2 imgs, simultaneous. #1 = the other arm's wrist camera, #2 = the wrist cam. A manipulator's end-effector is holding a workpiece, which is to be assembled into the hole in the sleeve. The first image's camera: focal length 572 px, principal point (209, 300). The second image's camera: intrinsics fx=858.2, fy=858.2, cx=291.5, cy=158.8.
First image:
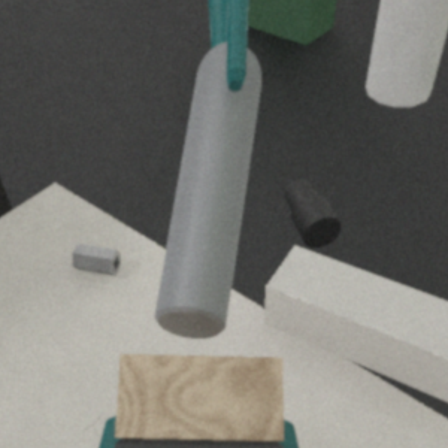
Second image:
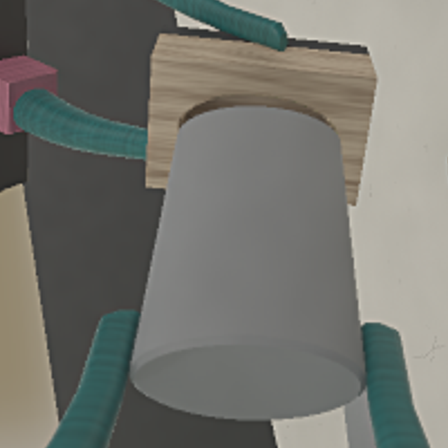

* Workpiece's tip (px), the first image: (189, 326)
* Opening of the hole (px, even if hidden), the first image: (201, 371)
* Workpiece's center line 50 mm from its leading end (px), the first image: (219, 141)
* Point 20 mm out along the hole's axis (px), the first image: (203, 289)
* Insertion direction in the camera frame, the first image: [-0.02, 0.97, -0.24]
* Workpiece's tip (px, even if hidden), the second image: (259, 140)
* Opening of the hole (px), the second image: (258, 133)
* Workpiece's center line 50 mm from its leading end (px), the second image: (252, 300)
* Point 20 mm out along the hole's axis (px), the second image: (257, 173)
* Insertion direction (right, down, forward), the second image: [-0.03, -0.43, 0.90]
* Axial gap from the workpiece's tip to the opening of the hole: 10.6 mm
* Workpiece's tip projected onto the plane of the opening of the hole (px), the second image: (259, 120)
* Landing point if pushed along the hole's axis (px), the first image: (187, 370)

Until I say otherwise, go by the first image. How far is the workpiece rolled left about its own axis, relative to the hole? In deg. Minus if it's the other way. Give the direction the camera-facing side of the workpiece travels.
-3

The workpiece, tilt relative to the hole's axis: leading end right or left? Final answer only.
Left

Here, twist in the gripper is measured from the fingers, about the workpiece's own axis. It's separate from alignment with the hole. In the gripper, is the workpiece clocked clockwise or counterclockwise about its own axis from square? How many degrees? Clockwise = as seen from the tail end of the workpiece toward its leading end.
0 degrees

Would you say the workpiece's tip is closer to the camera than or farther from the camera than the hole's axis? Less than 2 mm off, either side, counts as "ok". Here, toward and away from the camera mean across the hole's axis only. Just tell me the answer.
ok

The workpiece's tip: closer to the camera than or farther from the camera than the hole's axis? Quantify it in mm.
0.0 mm
